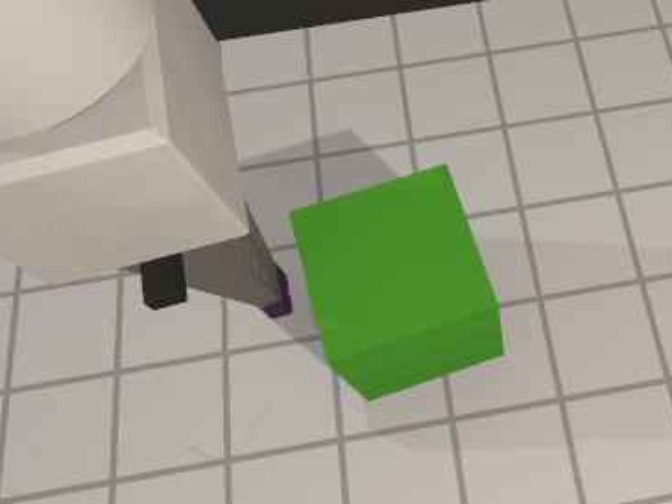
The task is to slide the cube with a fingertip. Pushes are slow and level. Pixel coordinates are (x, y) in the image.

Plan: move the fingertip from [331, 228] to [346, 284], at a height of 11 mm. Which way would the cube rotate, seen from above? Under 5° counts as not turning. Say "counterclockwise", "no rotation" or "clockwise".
counterclockwise

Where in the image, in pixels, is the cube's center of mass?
[405, 289]

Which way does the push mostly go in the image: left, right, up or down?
down
